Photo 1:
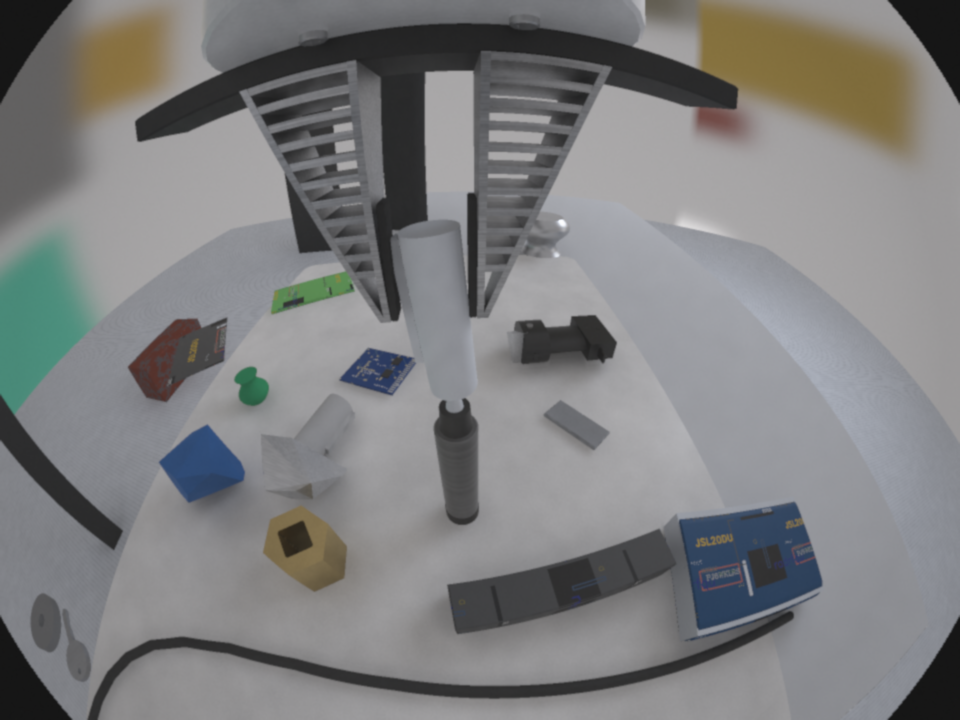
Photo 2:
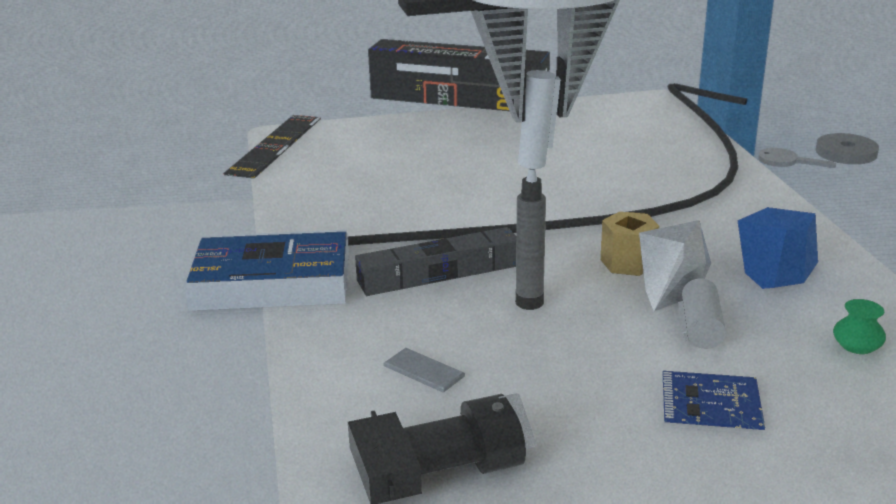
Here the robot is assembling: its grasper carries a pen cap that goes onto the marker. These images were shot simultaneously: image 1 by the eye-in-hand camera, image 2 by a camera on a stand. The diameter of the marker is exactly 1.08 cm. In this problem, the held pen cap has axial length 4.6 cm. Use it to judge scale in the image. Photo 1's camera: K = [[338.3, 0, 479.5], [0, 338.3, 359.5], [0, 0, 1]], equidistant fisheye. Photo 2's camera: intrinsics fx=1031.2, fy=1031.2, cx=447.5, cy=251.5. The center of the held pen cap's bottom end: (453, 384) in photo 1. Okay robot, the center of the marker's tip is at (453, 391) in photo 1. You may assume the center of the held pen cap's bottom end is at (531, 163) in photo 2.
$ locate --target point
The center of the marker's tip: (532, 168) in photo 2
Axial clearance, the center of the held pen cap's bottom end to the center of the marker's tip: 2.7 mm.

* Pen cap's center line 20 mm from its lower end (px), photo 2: (535, 125)
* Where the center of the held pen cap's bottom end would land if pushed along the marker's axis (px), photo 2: (531, 168)
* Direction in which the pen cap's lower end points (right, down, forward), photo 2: [-0.06, 0.89, 0.45]
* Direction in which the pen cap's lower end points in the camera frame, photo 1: [0.08, 0.78, 0.62]
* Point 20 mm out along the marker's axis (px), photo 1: (450, 334)

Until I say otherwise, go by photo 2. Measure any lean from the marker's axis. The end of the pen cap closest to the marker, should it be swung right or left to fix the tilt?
It should be swung right.

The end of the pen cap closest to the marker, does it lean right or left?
It leans left.
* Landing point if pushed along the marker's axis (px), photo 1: (454, 391)
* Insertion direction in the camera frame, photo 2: [0.02, 0.88, 0.47]

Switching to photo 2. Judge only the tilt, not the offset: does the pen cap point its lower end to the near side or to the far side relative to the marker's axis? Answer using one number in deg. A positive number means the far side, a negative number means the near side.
-1

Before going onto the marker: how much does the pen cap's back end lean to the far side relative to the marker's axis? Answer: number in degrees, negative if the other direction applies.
1
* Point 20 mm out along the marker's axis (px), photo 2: (532, 130)
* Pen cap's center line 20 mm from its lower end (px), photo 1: (443, 326)
